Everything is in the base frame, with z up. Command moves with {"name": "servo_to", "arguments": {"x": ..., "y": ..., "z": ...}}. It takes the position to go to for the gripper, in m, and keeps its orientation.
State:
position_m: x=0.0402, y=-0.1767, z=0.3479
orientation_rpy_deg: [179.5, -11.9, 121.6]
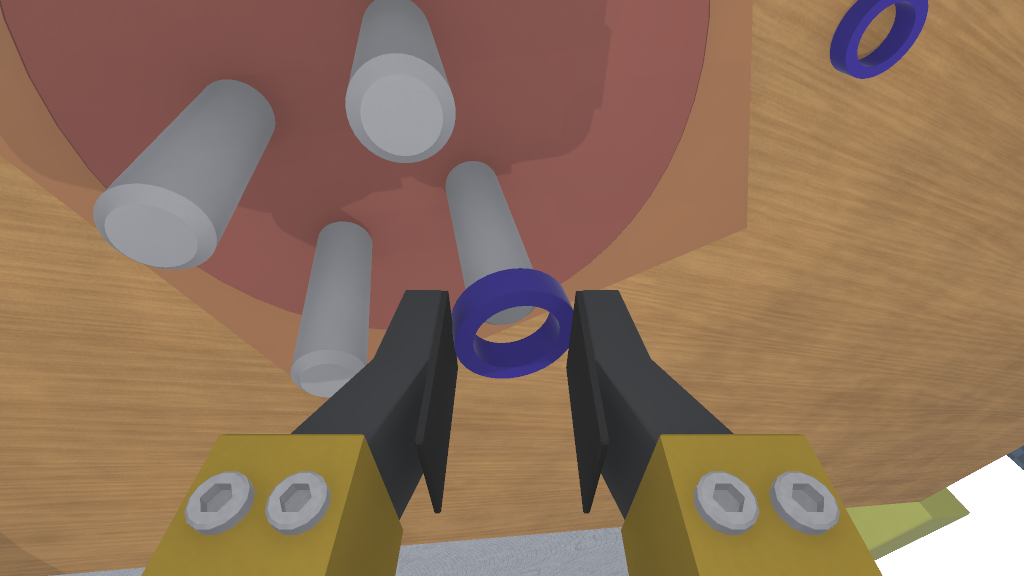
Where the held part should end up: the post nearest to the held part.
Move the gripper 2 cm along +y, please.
{"name": "servo_to", "arguments": {"x": 0.0402, "y": -0.1567, "z": 0.3479}}

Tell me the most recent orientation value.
[179.5, -11.9, 121.6]

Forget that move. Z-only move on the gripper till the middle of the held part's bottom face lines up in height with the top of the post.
{"name": "servo_to", "arguments": {"x": 0.0402, "y": -0.1767, "z": 0.3453}}
